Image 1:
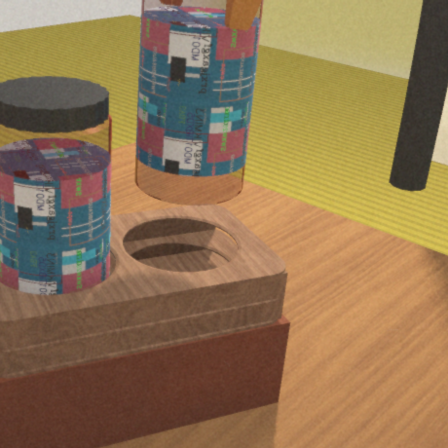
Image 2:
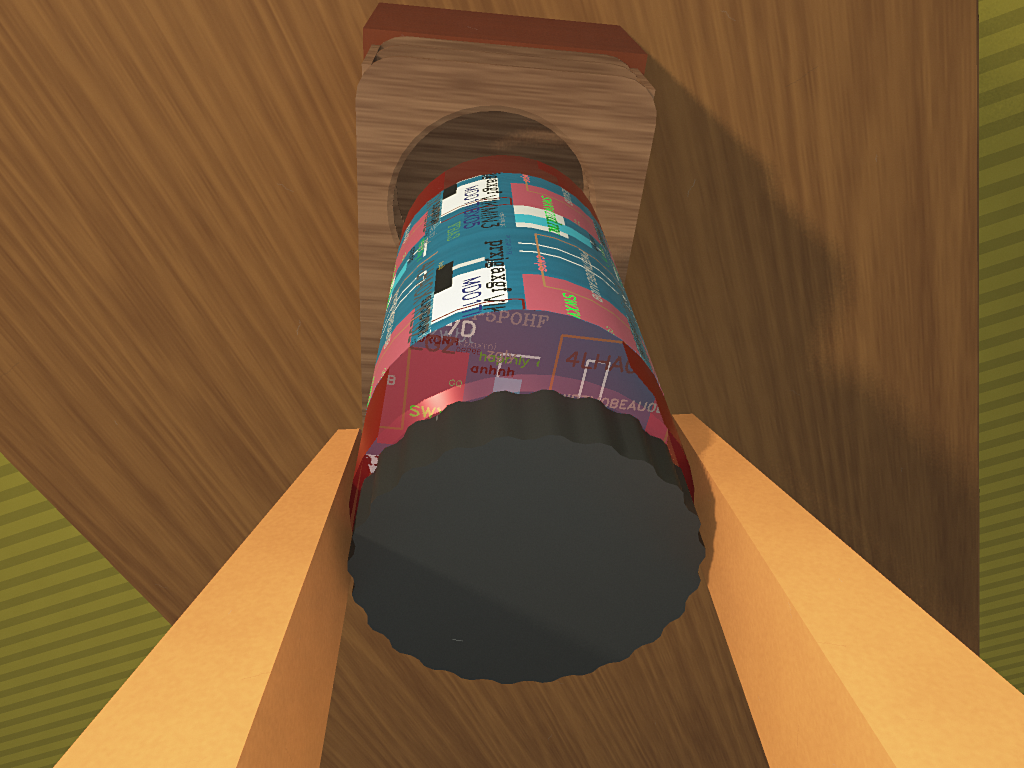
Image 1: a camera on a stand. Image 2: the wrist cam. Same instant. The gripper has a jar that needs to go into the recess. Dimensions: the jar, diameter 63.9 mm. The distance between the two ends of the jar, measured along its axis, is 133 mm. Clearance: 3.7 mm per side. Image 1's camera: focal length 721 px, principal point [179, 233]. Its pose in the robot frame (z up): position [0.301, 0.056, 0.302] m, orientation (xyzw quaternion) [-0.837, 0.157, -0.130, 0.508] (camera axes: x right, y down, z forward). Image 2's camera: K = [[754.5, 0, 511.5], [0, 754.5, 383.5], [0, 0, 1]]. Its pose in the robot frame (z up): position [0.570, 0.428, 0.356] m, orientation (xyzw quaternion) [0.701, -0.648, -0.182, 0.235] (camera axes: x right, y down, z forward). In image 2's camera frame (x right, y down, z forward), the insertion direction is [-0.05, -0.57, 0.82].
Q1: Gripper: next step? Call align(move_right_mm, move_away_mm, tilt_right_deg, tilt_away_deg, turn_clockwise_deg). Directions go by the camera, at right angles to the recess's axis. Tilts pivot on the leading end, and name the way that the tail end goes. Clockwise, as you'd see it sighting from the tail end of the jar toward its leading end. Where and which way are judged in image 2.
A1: align(-2.0, 1.8, 0, 1, 0)

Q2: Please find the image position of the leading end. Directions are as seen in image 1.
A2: [188, 184]

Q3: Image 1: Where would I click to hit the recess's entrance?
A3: [180, 242]

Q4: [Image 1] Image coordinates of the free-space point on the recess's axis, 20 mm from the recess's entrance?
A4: [182, 212]

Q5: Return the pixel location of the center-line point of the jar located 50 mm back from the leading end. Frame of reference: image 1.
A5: [194, 102]

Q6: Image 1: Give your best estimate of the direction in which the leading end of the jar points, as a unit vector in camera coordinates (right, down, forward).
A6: [-0.06, 0.89, 0.44]

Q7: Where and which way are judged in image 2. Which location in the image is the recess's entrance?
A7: [492, 213]

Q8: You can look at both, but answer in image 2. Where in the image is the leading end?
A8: [501, 253]

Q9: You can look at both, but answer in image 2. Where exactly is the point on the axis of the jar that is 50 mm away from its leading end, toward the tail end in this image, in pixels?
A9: [508, 332]

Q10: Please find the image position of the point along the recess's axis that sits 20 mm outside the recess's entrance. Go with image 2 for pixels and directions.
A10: [494, 235]

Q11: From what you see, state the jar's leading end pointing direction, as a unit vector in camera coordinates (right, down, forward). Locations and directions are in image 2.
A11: [-0.04, -0.56, 0.83]

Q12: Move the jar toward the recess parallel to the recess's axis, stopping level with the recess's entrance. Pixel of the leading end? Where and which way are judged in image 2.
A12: [497, 208]

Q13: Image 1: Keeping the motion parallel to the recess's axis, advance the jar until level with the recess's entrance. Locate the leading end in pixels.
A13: [184, 242]
